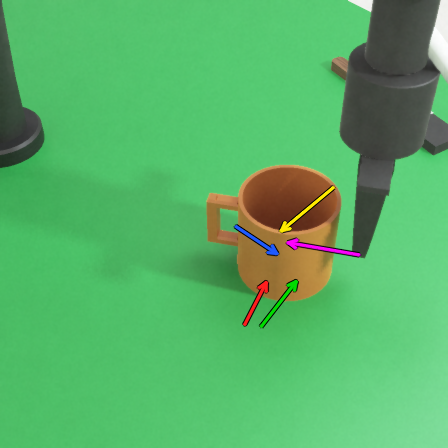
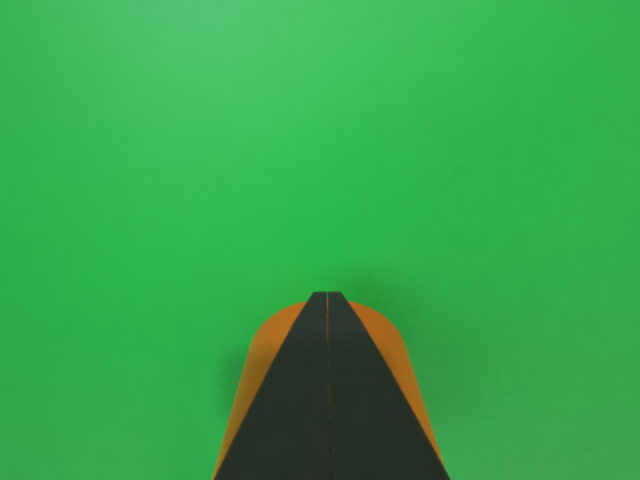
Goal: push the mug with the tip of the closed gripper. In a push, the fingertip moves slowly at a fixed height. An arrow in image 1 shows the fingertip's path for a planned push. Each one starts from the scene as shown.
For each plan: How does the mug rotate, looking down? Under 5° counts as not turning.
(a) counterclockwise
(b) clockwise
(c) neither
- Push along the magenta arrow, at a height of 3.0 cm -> c
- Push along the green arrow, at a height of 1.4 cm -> a
